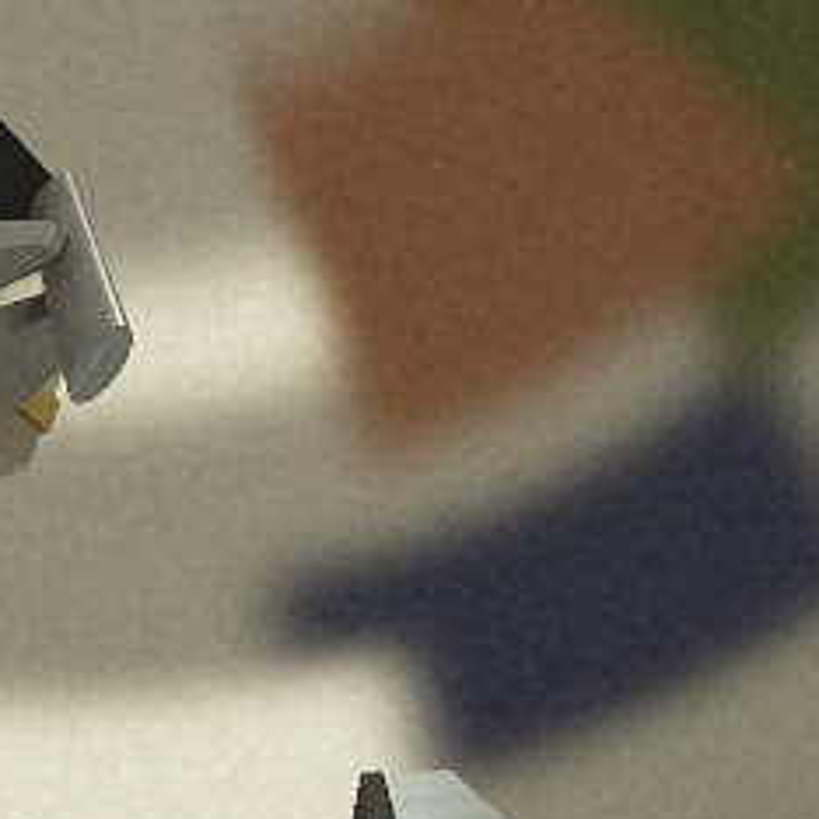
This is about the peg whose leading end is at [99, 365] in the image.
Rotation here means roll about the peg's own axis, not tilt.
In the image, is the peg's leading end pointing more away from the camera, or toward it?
toward
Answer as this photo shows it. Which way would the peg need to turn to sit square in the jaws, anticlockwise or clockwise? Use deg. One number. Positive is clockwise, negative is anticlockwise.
18
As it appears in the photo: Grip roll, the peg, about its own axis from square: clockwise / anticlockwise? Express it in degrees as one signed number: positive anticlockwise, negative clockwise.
18
